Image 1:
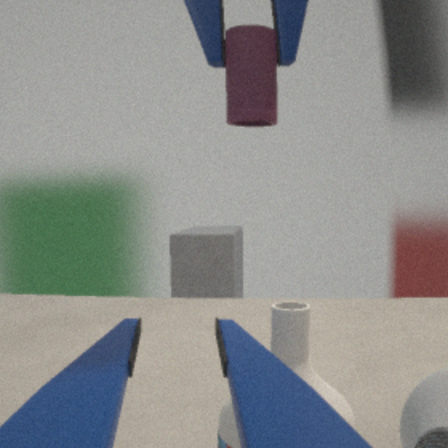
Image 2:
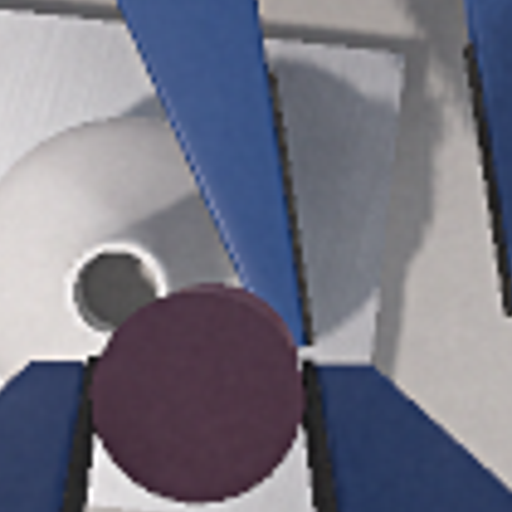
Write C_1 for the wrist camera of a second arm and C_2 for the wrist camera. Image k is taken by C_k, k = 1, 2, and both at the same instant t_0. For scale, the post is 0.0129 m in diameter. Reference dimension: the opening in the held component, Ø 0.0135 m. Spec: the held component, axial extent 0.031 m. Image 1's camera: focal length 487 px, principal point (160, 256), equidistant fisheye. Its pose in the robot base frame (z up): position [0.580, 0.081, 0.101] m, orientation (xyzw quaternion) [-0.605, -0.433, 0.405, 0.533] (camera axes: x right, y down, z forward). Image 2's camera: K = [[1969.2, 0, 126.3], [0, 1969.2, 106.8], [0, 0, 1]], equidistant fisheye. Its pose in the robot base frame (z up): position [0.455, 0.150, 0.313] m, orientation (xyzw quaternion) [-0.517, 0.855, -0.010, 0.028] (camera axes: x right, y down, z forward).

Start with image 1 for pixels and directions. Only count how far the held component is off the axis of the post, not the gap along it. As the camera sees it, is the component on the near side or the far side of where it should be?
the far side
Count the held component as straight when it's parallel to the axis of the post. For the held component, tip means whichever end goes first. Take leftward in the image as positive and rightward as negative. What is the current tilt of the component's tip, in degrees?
2°
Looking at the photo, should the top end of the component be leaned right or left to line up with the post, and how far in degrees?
Left, 2°
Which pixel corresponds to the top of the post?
(291, 305)
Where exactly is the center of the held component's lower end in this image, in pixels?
(251, 123)
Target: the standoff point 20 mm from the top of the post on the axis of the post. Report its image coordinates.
(291, 243)
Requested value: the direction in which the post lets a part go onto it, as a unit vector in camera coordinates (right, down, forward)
[0.03, 0.99, 0.11]
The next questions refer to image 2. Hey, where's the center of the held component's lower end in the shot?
(211, 371)
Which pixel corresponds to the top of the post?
(115, 292)
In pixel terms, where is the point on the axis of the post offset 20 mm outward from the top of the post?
(108, 301)
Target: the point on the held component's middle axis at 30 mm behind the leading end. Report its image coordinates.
(198, 397)
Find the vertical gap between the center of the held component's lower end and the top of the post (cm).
5.88 cm
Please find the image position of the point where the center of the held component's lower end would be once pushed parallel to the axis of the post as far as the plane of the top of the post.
(208, 329)
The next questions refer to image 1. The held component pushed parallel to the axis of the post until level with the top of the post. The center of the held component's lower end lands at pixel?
(255, 303)
